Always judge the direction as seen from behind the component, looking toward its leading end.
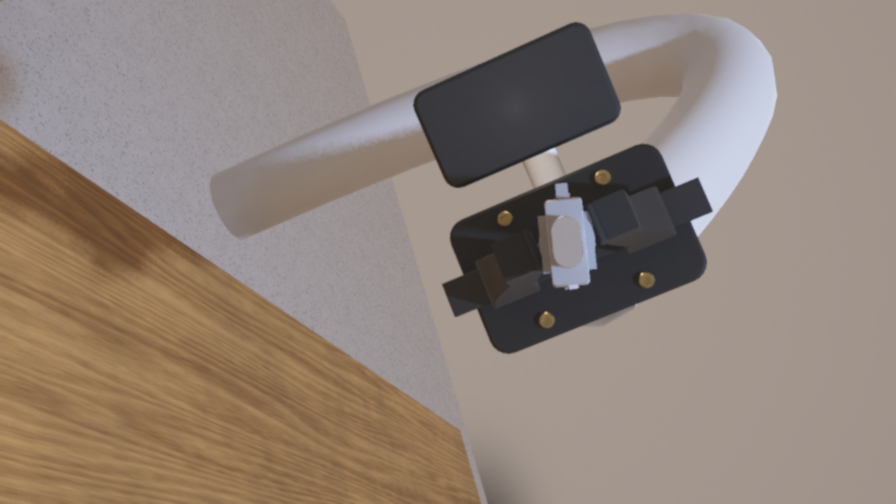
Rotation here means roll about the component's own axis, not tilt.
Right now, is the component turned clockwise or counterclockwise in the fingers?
Counterclockwise
